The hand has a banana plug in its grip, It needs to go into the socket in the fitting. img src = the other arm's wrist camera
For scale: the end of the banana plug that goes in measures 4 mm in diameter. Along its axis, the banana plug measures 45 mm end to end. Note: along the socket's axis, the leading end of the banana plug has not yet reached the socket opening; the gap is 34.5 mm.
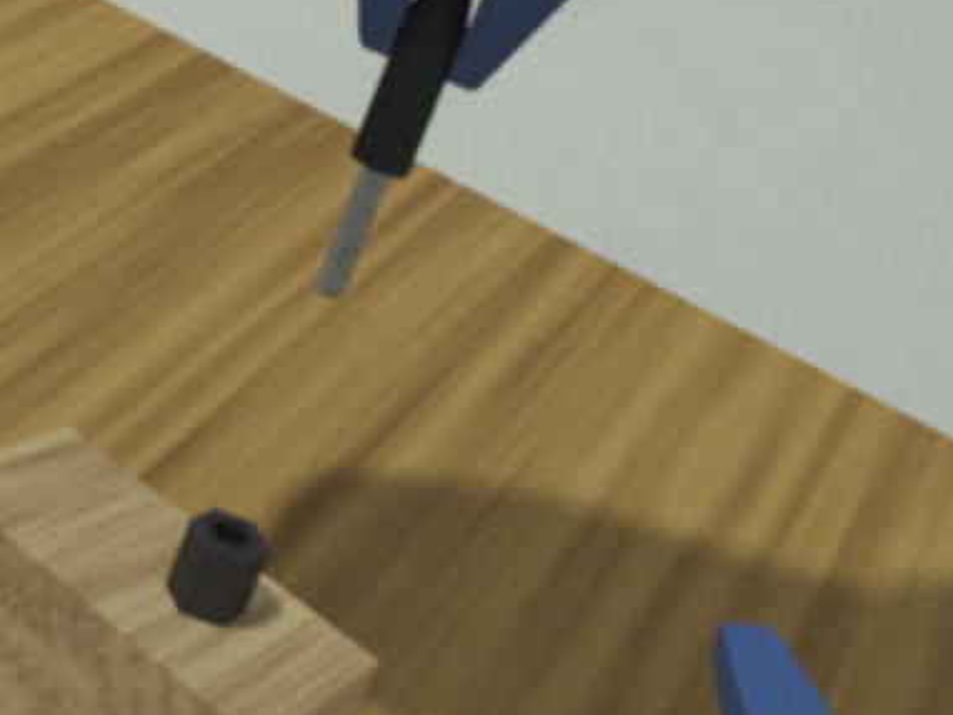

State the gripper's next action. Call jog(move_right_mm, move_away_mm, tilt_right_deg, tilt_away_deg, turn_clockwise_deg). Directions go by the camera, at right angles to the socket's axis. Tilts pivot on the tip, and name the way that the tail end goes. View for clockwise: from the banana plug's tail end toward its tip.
jog(-0.2, 0.1, 0, 0, 0)
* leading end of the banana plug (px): (326, 294)
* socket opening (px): (230, 534)
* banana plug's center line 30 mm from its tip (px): (414, 75)
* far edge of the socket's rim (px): (234, 525)
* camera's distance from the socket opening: 19.6 cm
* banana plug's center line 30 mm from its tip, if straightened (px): (413, 75)
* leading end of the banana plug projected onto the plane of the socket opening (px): (231, 535)
